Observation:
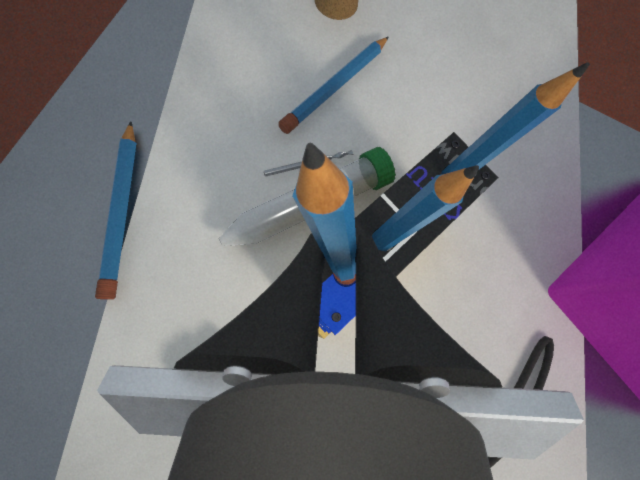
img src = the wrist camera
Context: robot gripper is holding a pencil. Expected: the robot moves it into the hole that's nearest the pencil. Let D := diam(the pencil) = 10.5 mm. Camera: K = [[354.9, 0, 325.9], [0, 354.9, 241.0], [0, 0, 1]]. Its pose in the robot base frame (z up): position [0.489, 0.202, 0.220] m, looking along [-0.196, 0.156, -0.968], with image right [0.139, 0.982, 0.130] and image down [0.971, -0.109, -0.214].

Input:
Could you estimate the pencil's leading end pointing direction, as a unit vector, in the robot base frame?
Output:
[0.04, 0.22, -0.97]

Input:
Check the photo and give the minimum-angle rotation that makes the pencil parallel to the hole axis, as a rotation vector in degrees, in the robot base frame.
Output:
[-13, 3, 0]

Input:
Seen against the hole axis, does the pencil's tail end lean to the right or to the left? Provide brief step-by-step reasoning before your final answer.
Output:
Leading end at (346, 273)
50 mm back along its center line: (339, 250)
If it were straight, that would be at (376, 252)
The difference has a component of 35.4 px to the left
At about 3.17 px/mm, that's 35.4 / 3.17 = 11.2 mm
Its tail end leans asin(11.2 / 50) = 13° that way, so its leading end points to the right
Answer: left

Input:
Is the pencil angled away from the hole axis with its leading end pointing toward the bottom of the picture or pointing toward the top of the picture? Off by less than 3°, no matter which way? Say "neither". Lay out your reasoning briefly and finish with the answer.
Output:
Leading end at (346, 273)
50 mm back along its center line: (339, 250)
If it were straight, that would be at (376, 252)
The difference has a component of 2.1 px toward the top of the picture
At about 3.18 px/mm, that's 2.1 / 3.18 = 0.7 mm
Its tail end leans asin(0.7 / 50) = 1° that way, so its leading end points toward the bottom of the picture
Answer: neither

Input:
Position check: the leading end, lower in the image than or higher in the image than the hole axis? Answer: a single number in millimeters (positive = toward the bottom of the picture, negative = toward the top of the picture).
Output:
-0.2
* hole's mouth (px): (345, 273)
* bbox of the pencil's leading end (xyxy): [336, 263, 355, 282]
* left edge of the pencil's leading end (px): (336, 273)
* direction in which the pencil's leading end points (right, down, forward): [0.09, 0.23, 0.97]
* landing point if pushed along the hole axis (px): (345, 273)
